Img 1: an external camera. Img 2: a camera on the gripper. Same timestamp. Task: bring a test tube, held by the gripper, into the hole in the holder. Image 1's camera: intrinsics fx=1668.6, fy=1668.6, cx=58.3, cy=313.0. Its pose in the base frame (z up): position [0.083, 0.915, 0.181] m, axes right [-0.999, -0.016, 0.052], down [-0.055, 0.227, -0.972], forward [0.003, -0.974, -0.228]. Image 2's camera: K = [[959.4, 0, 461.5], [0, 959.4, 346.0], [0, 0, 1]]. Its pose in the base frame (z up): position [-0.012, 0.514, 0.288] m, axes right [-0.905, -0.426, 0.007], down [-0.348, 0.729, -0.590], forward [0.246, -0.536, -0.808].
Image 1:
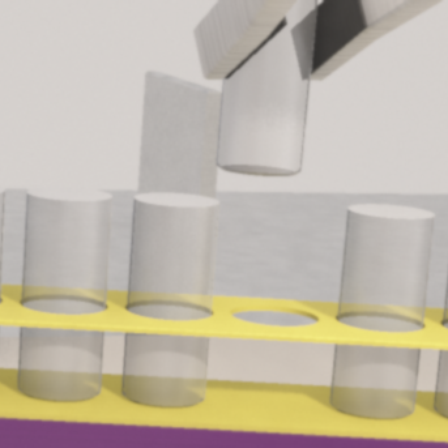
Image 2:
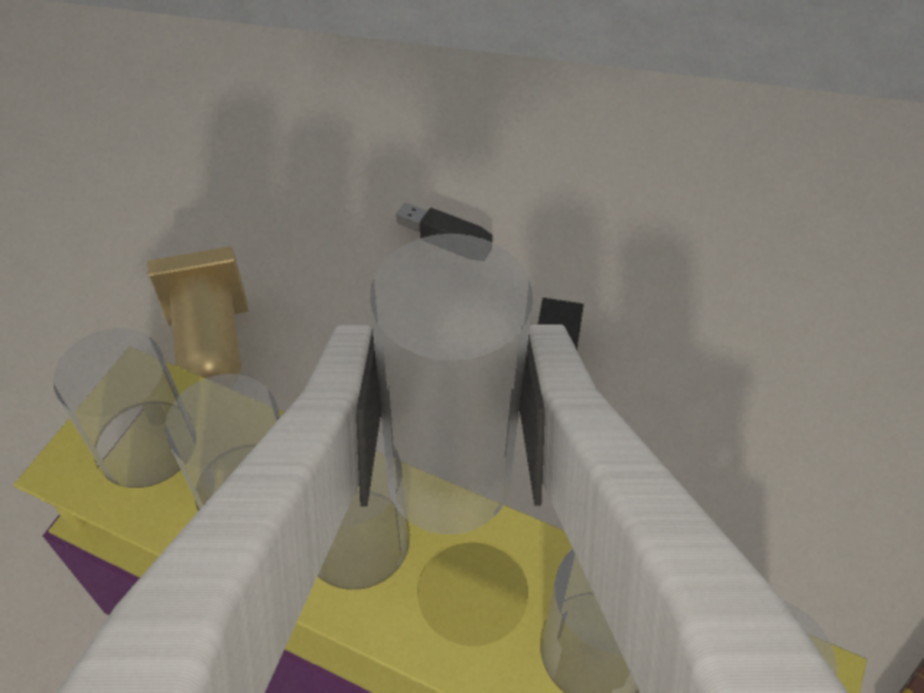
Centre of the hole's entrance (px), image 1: (274, 315)
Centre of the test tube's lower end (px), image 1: (258, 170)
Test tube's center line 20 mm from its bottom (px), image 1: (264, 102)
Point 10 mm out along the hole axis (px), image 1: (277, 282)
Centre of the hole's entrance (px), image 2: (472, 591)
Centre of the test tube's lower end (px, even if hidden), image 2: (449, 480)
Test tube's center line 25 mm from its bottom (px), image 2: (450, 414)
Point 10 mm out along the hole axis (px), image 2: (473, 574)
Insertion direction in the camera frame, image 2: [-0.01, 0.59, 0.81]
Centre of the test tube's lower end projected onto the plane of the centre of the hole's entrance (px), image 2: (449, 564)
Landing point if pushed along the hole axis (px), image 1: (247, 311)

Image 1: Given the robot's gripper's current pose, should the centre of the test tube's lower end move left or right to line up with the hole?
Right

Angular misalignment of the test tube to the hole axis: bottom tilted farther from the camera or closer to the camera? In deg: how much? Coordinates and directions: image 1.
0°

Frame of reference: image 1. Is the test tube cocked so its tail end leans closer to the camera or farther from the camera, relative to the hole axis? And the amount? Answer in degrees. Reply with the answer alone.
0°

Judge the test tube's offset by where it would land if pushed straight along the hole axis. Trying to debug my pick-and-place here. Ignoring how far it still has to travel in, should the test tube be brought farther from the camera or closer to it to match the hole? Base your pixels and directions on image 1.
Closer

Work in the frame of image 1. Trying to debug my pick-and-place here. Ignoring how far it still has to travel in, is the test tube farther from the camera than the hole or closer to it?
Farther

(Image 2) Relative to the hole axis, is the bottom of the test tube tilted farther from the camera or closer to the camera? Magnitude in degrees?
0°

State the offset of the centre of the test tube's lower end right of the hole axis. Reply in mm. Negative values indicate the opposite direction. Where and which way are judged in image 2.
-5.6

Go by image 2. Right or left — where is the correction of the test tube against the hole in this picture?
Right
